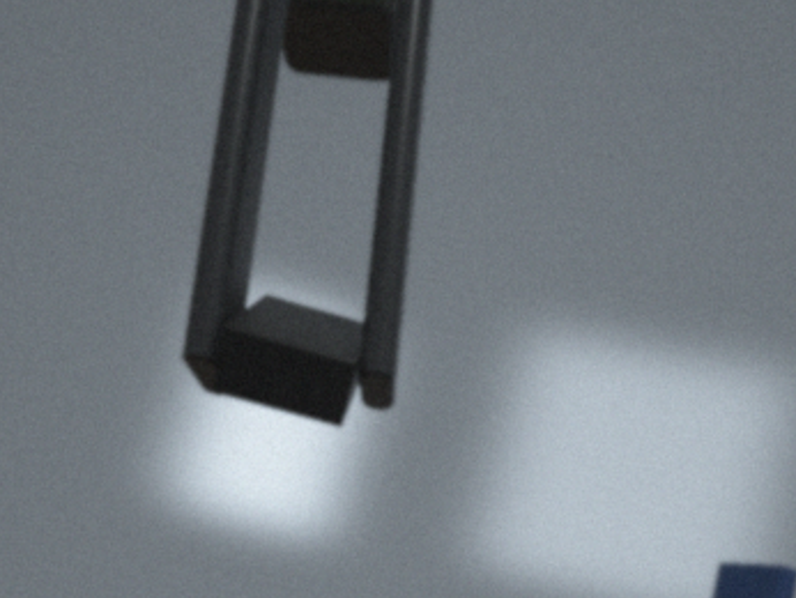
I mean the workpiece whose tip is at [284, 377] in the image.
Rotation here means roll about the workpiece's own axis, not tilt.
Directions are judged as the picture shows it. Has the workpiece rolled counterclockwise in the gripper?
no
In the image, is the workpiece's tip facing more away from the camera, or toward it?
toward
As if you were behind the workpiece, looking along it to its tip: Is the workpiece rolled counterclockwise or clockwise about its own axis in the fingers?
counterclockwise
